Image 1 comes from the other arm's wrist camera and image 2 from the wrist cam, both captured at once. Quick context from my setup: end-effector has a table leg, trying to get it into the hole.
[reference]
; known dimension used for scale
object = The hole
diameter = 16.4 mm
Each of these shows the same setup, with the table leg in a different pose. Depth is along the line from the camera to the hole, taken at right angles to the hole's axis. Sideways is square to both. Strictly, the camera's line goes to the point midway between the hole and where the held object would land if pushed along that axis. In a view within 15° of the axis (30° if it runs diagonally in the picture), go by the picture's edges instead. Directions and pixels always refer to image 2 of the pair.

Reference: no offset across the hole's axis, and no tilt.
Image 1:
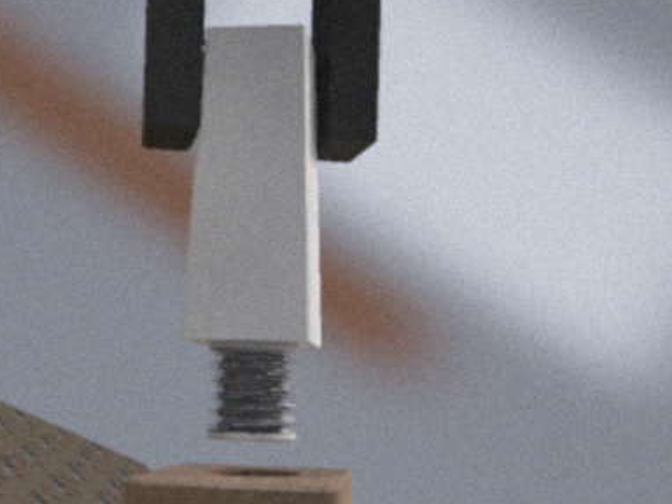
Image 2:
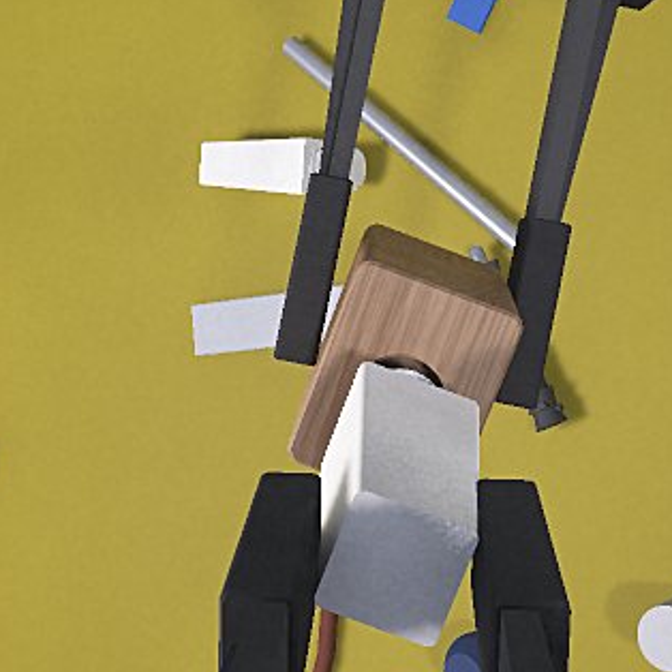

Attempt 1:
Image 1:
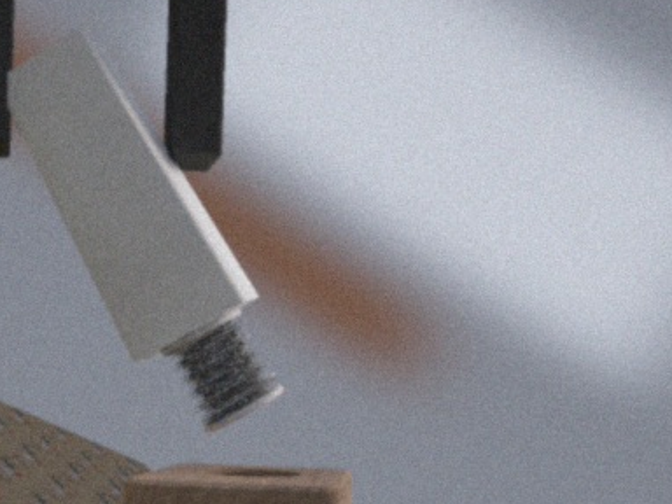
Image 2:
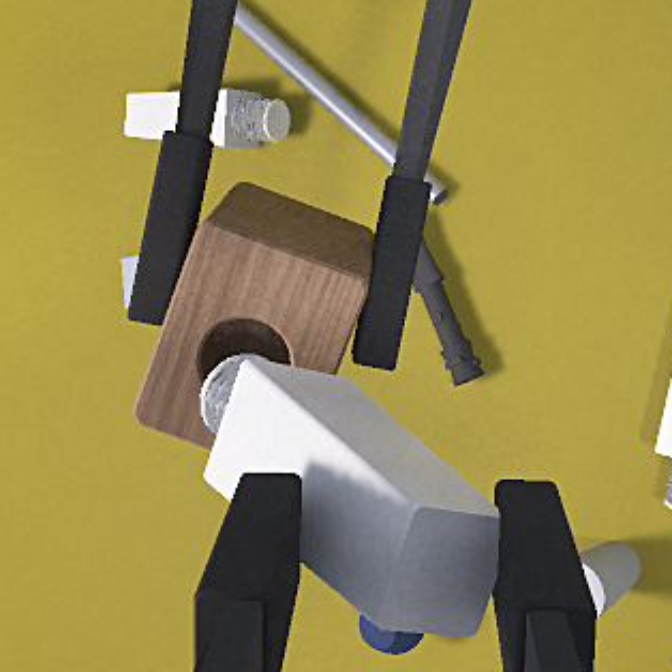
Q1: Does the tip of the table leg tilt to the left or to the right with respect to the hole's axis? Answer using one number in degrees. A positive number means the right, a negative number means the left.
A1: -29
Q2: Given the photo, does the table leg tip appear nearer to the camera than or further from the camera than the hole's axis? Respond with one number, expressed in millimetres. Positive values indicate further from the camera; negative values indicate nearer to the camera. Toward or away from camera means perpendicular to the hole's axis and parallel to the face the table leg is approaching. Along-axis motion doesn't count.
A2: +2.2

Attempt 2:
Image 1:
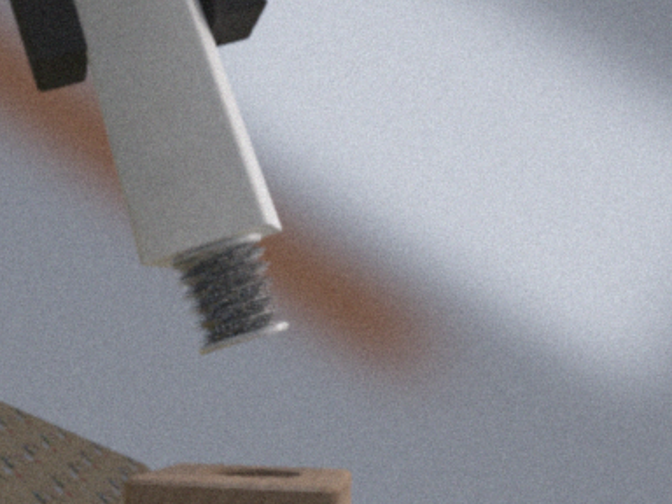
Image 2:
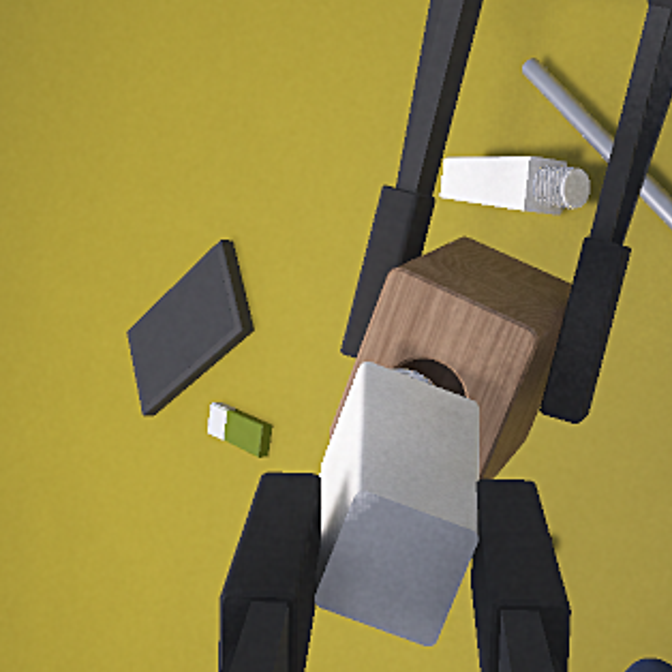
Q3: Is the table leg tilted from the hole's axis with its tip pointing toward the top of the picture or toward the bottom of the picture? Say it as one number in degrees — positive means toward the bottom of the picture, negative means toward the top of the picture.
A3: -1
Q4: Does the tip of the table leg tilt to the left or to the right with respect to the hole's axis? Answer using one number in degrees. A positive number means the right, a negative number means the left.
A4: -19
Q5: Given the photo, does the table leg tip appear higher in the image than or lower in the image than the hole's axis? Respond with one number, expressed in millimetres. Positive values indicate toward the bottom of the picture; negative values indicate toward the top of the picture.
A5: -4.3

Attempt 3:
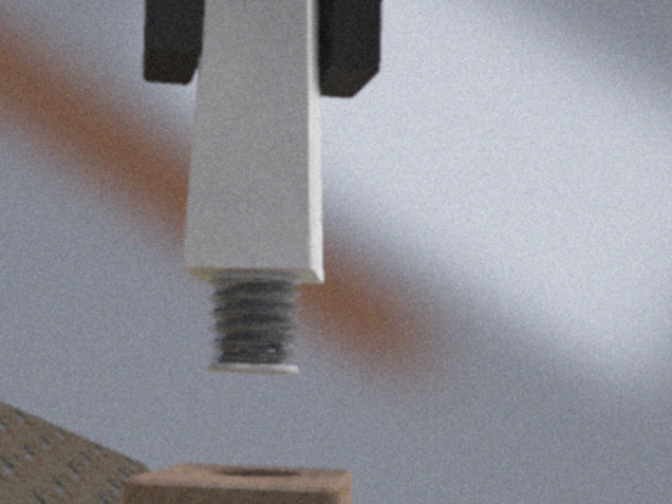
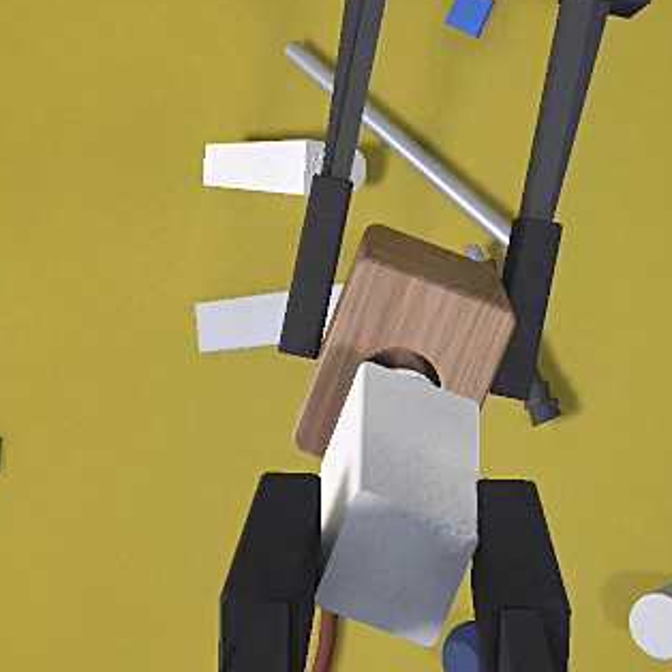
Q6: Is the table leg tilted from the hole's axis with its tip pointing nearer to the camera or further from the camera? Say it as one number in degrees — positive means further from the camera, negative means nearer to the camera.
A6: 0
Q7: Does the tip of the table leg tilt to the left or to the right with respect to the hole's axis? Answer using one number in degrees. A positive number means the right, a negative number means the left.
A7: 0
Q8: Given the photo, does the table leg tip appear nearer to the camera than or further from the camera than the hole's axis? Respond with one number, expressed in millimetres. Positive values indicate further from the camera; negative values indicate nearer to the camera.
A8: -1.6

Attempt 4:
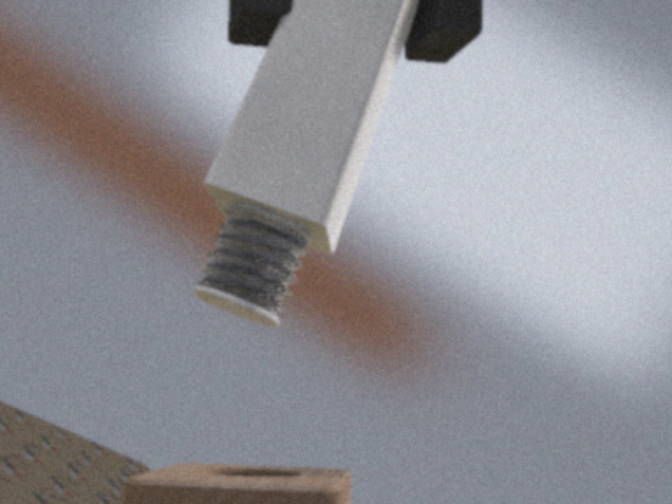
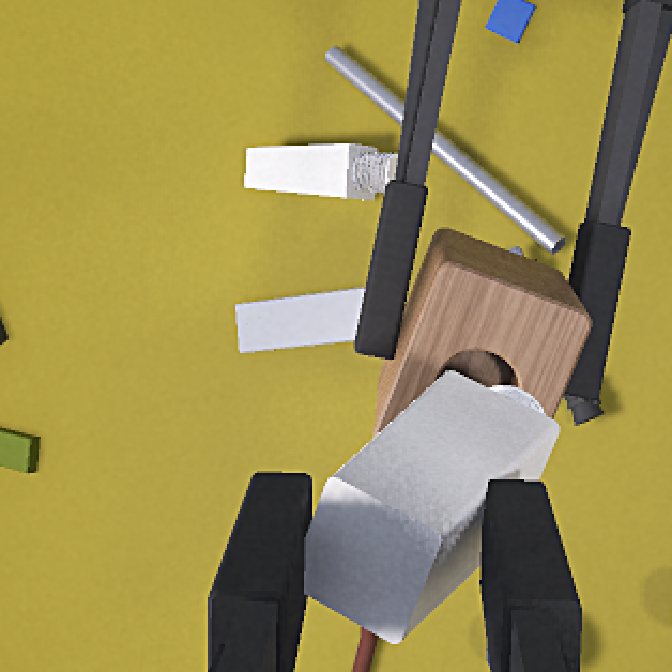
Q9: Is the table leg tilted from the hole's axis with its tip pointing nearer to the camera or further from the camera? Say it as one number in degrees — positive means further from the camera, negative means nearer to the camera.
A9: +7
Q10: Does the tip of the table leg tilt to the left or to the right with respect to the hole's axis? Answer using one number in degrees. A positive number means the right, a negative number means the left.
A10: +19
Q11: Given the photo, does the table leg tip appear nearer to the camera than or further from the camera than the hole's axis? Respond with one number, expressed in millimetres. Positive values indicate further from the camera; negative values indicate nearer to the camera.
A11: -0.6

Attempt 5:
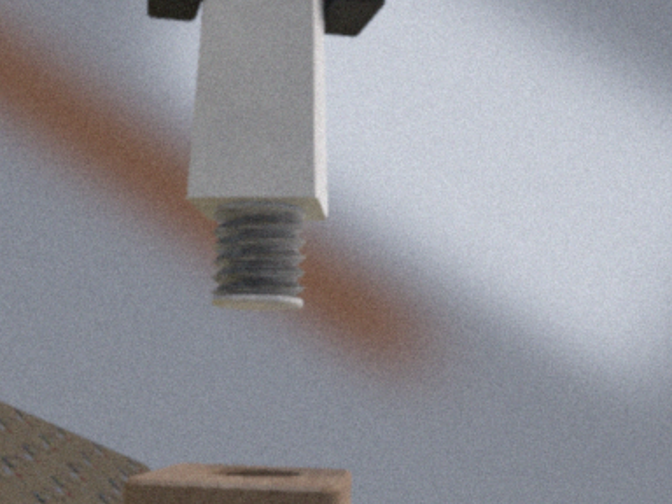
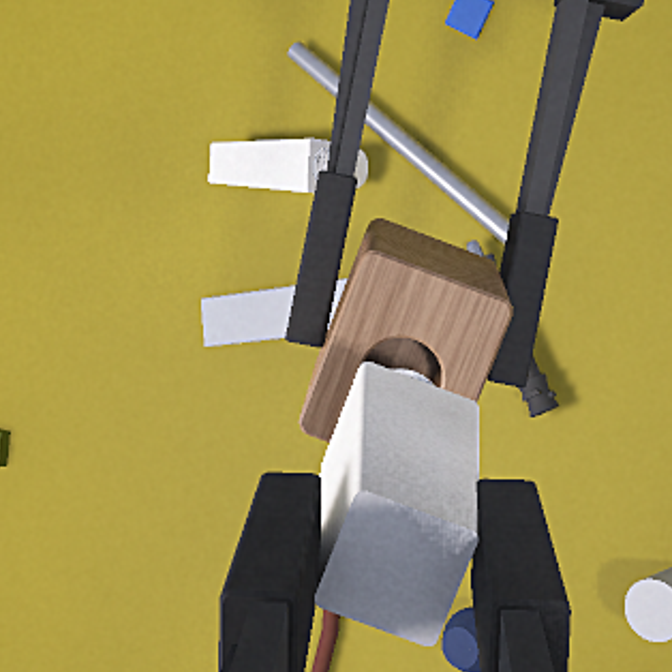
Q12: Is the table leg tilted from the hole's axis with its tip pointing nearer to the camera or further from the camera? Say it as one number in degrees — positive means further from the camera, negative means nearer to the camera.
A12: 0
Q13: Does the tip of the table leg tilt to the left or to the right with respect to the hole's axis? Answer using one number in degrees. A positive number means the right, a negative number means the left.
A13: 0
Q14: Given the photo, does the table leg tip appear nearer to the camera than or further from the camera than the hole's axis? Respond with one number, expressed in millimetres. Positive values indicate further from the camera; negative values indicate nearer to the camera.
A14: -2.0
